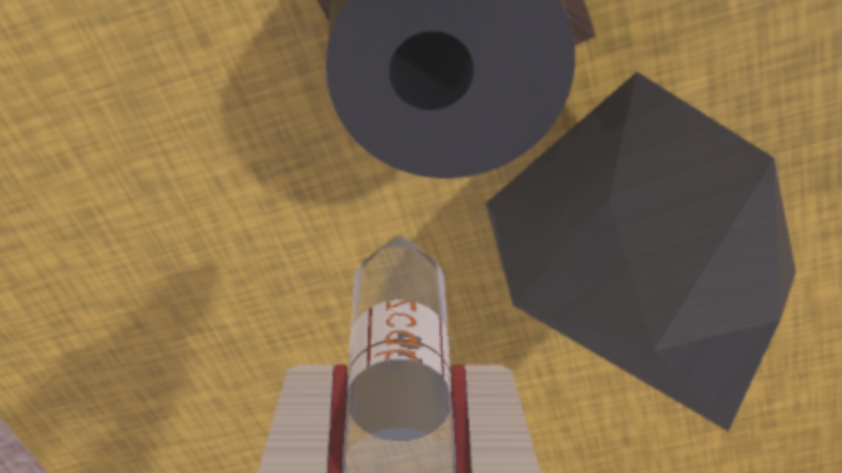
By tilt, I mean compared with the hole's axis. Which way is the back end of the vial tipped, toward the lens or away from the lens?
Toward the lens
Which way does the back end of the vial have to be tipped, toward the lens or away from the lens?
Away from the lens
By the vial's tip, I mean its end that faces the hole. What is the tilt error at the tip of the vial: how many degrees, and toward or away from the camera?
7.1° away from the camera
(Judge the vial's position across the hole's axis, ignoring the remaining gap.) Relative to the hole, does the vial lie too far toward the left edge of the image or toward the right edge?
It lies too far toward the left edge.
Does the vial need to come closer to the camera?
Yes.
